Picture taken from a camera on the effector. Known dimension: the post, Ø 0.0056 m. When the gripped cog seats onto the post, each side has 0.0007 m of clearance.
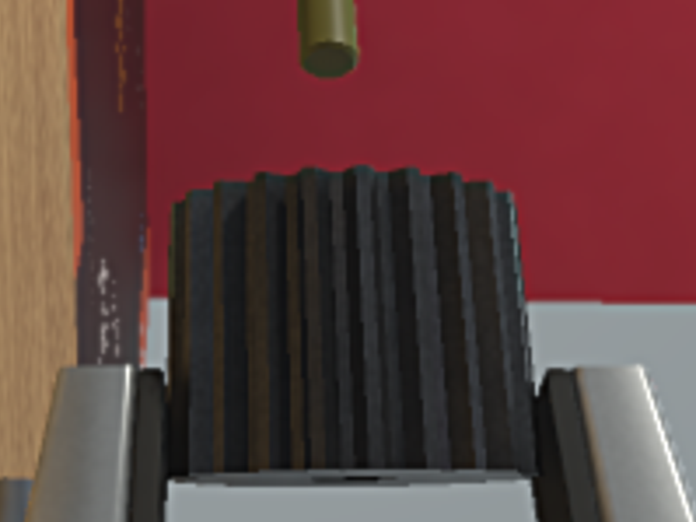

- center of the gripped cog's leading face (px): (341, 211)
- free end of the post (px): (329, 63)
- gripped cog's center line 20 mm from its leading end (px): (351, 464)
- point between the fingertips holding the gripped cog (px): (349, 398)
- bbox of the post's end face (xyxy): [304, 48, 353, 78]
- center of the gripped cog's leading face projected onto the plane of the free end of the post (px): (331, 63)
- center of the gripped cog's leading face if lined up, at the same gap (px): (338, 211)
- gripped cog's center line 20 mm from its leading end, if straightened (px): (356, 443)

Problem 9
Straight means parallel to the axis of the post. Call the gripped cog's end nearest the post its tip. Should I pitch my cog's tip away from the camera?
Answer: Yes.

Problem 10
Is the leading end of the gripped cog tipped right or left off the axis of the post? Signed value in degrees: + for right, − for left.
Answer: 1.3
